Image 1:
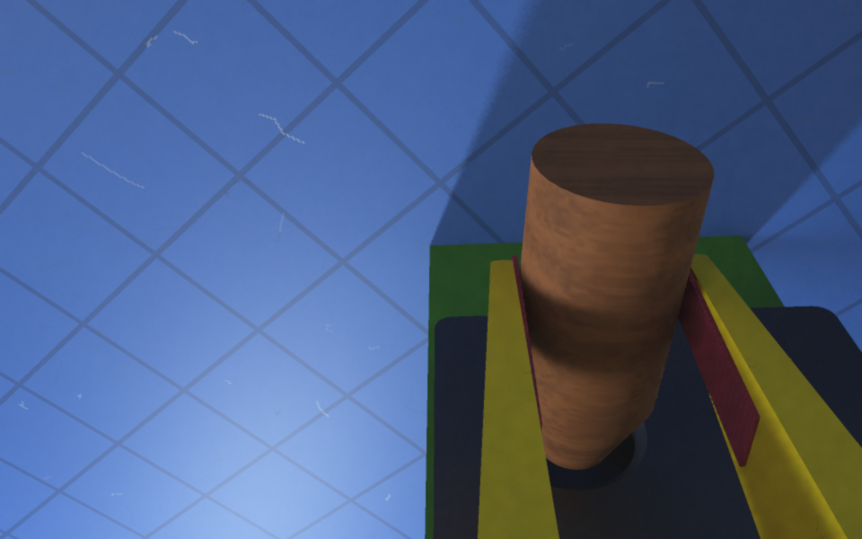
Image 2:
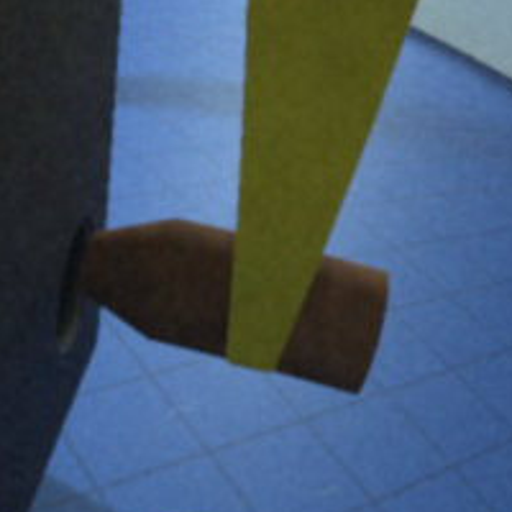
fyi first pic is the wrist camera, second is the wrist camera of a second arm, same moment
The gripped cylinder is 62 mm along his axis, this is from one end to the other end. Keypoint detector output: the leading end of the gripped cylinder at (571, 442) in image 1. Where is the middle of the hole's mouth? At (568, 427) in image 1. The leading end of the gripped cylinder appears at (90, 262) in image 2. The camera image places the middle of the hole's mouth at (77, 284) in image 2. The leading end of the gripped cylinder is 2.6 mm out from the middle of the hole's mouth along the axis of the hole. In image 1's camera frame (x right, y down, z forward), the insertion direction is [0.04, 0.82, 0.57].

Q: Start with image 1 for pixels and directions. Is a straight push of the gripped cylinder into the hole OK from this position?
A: No. Tilt the gripped cylinder's tail end 3.2° left, pivoting on its tip. Shift the gripped cylinder 0.9 mm left and 6.2 mm away from the camera. Then guide it straight in.

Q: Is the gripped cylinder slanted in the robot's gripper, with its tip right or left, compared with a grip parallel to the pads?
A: left

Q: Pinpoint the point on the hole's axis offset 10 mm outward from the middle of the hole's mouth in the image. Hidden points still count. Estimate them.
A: (571, 393)

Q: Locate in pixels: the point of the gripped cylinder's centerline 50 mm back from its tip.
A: (609, 229)

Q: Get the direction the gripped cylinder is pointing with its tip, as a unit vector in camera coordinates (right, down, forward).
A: [-0.01, 0.82, 0.58]

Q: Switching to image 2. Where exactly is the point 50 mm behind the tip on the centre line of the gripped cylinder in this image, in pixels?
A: (315, 317)

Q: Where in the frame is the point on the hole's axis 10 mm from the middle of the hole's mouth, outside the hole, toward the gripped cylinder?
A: (120, 292)

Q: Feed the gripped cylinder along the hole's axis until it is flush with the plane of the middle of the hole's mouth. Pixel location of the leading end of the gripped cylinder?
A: (78, 260)

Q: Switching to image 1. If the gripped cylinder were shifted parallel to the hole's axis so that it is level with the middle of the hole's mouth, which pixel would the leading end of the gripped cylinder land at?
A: (570, 451)
